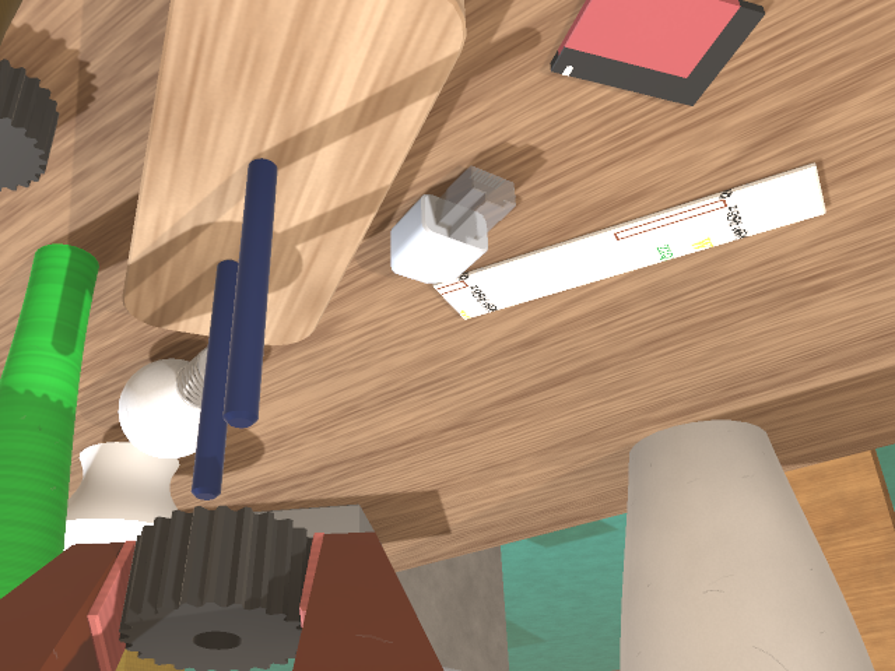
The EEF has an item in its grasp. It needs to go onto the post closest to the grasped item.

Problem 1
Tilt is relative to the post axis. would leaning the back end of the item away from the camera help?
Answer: yes
